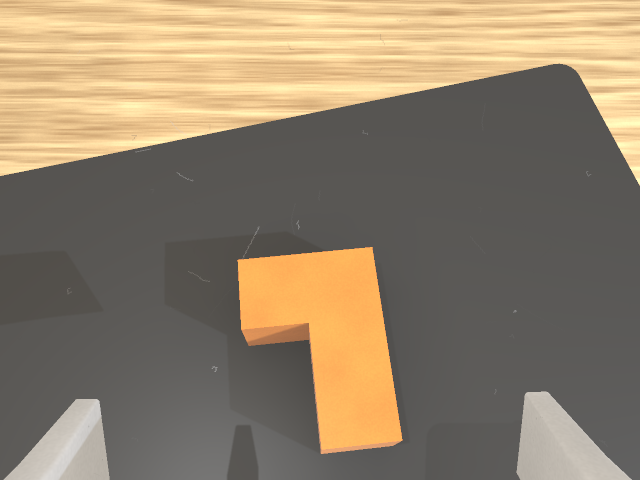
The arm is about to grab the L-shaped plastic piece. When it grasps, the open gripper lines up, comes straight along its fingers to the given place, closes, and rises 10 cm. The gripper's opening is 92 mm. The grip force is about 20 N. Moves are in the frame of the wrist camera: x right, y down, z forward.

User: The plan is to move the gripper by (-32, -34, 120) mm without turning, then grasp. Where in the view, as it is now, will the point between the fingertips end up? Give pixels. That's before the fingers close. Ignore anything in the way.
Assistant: (242, 262)

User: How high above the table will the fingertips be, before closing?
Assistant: 11 mm

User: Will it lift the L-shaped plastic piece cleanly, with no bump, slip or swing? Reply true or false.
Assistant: false
